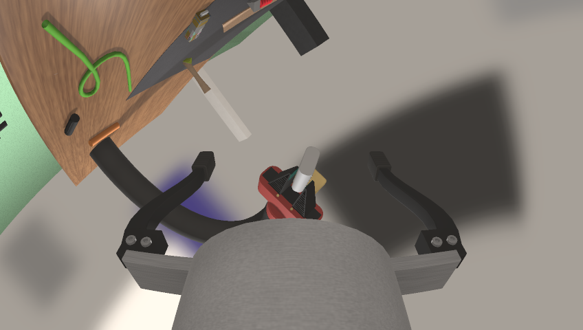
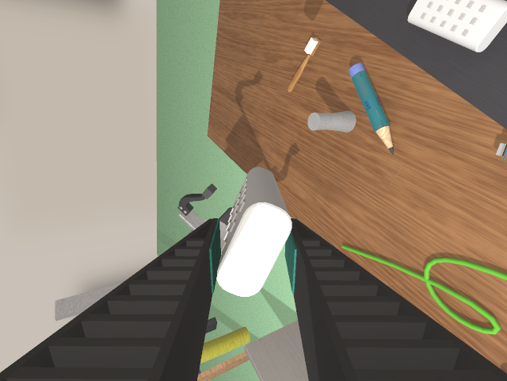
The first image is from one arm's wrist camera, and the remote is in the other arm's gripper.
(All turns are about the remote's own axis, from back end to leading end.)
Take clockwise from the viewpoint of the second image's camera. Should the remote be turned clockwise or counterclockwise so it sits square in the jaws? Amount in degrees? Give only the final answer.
Counterclockwise, 24°
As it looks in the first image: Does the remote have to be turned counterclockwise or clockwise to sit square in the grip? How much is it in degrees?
Clockwise, 24°
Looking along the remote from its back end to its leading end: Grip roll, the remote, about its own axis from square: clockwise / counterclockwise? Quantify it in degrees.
Clockwise, 24°
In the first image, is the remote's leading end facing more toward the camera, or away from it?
Toward
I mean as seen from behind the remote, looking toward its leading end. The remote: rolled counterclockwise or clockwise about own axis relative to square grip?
Clockwise
